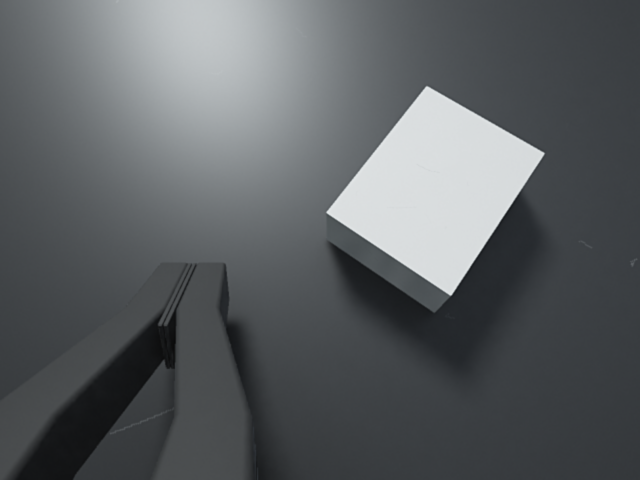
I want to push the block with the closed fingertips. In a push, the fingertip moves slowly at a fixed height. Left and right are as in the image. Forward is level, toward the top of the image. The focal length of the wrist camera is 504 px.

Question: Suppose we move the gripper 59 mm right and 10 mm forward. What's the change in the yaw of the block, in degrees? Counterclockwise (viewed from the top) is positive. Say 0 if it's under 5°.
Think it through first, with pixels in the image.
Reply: The push goes from (195, 282) to (431, 244).
In the image, it goes mostly right.
The center of mass is at (430, 198).
The push's line passes below the center of mass.
Pushing right, below the center of mass, turns it counterclockwise.
Answer: 29

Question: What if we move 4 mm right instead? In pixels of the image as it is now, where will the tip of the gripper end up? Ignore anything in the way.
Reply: (210, 282)

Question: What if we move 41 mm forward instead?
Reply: (208, 136)

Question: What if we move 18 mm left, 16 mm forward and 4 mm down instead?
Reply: (135, 226)
